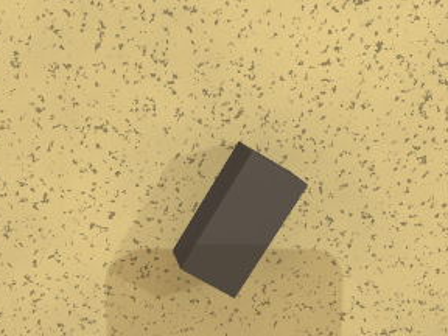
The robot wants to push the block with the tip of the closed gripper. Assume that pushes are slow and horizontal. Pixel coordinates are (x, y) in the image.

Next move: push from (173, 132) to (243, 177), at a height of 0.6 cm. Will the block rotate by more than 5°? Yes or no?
Yes
